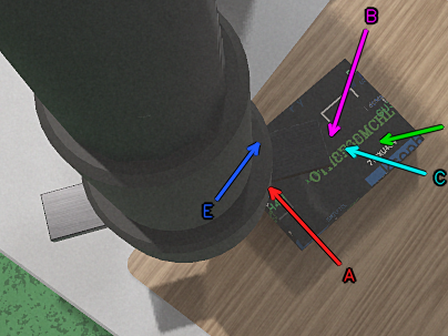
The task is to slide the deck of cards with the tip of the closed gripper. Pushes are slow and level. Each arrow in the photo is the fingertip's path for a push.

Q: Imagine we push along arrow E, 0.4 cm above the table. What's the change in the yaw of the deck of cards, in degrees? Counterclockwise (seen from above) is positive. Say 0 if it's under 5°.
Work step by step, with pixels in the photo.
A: The push goes from (216, 199) to (257, 144).
In the photo, it goes mostly up.
The center of mass is at (323, 154).
The push's line passes left of the center of mass.
Pushing up, left of the center of mass, turns it clockwise.
Answer: -26
